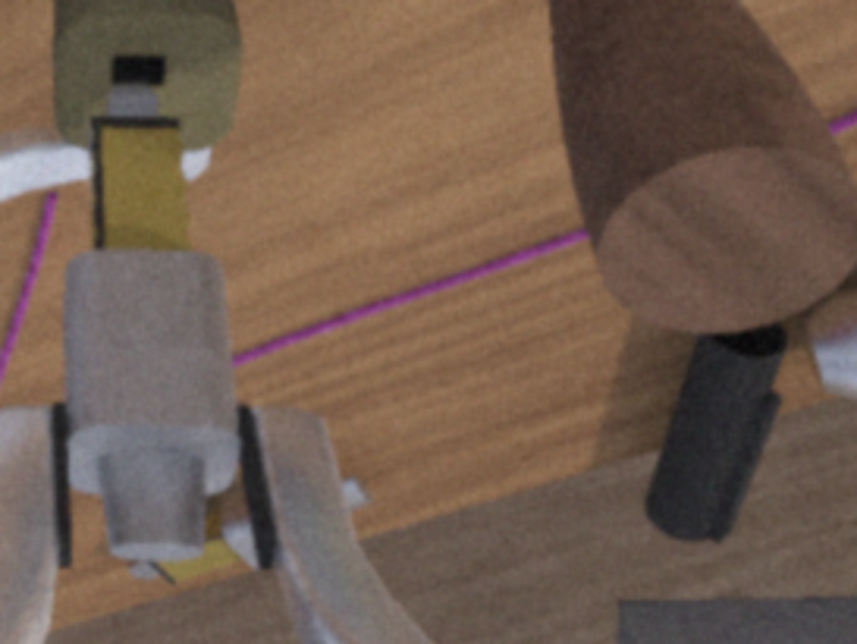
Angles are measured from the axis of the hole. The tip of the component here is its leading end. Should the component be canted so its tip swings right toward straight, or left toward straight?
Left
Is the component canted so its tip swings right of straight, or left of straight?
Right
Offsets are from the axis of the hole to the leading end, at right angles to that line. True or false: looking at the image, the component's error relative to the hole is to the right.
False
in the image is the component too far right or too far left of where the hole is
too far left
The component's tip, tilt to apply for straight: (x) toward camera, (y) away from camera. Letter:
y
